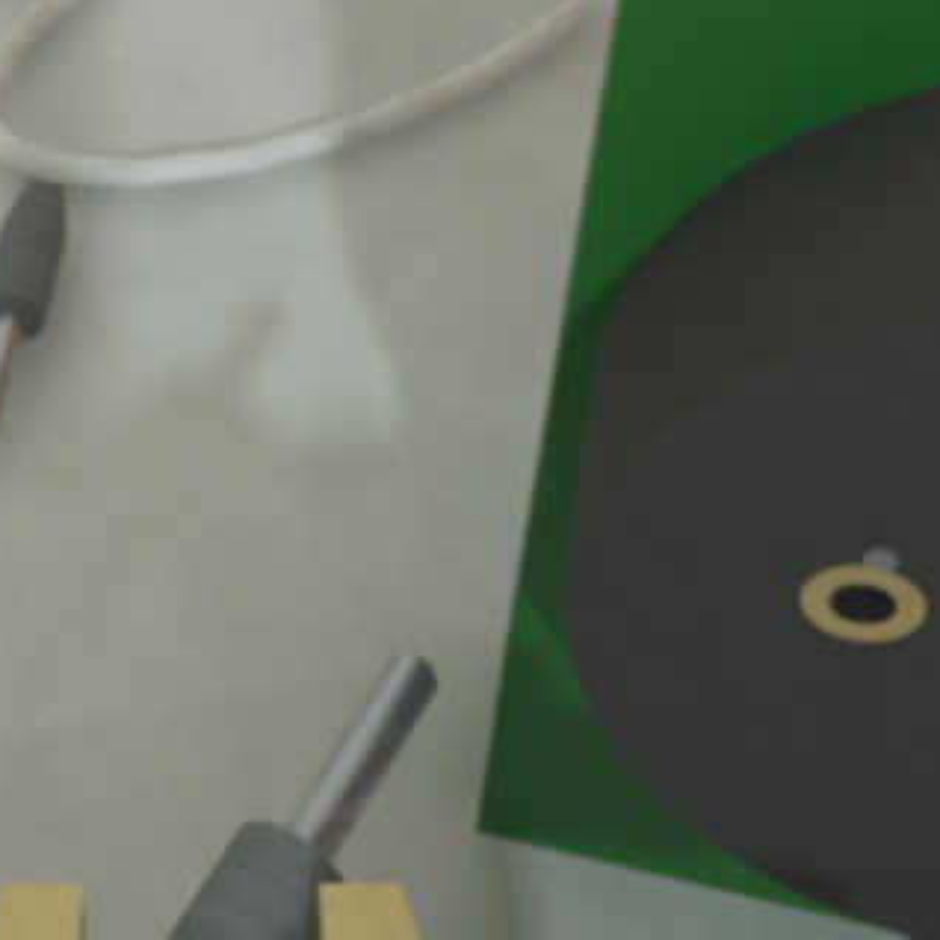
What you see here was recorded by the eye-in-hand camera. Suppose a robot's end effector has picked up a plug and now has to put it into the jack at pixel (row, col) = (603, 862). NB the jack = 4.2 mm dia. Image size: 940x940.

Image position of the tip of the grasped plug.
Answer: (417, 667)

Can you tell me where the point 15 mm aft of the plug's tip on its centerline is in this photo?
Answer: (315, 831)

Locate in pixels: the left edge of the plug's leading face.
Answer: (400, 659)

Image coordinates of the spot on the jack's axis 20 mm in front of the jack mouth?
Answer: (868, 896)

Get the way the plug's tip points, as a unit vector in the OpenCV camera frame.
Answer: [0.54, -0.52, 0.66]

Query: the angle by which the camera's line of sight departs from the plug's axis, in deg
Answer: 58

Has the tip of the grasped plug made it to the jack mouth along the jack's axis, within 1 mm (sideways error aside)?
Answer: yes

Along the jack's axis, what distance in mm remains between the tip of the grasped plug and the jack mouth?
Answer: 1 mm

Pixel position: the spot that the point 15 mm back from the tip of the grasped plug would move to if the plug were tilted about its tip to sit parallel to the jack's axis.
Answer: (380, 858)

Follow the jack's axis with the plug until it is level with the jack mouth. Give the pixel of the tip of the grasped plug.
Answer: (418, 660)

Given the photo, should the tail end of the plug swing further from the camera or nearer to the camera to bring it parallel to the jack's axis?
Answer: further

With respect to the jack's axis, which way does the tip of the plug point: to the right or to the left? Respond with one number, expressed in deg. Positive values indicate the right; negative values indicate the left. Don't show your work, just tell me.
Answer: 18

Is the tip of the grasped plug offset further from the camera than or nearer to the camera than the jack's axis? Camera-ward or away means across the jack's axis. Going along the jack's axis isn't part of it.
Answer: further
